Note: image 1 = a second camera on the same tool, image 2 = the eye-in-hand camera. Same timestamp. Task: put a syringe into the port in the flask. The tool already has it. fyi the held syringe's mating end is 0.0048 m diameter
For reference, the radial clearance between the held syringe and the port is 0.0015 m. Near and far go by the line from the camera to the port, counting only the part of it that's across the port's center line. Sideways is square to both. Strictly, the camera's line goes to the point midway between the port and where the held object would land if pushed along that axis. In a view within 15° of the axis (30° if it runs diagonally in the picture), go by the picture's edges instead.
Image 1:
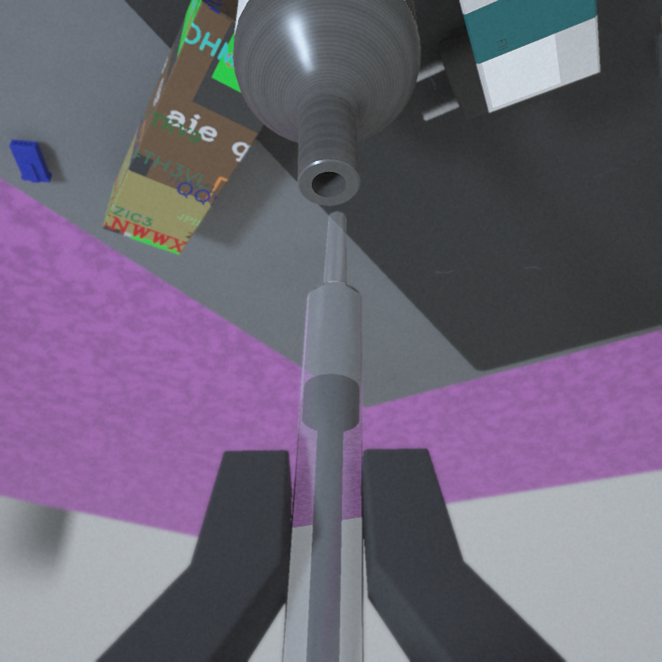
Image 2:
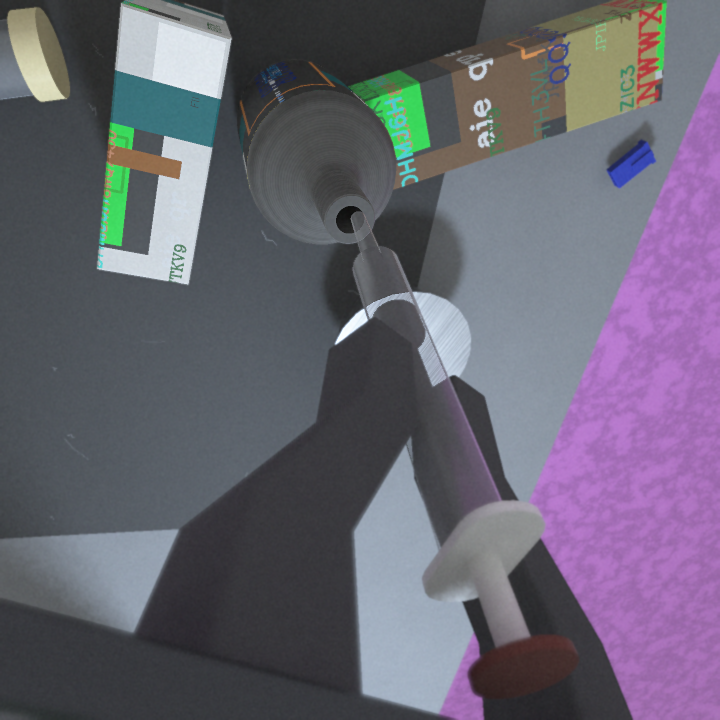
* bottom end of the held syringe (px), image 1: (337, 218)
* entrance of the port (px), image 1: (328, 184)
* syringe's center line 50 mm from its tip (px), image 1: (330, 419)
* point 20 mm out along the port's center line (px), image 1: (330, 255)
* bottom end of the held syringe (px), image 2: (358, 218)
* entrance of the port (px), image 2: (350, 219)
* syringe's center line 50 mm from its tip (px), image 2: (401, 337)
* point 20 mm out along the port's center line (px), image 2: (366, 249)
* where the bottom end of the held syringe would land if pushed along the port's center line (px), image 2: (352, 208)
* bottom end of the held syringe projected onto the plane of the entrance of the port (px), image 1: (336, 193)
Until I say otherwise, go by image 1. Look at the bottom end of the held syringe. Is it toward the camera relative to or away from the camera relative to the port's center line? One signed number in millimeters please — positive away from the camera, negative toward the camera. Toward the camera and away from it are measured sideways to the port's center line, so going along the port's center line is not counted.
3
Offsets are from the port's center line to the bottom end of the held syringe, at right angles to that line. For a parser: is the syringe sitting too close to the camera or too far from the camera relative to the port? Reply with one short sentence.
It is too far from the camera.
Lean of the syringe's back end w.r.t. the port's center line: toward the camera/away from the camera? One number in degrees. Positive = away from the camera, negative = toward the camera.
-6
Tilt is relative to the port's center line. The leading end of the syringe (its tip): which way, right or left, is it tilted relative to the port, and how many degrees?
Right, 2°
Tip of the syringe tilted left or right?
Right
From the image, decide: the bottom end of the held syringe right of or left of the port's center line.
right
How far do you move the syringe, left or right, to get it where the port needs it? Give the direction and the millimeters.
2 mm left
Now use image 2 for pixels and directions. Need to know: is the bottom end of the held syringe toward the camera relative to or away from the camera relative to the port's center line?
toward
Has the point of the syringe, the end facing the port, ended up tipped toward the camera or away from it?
Toward the camera
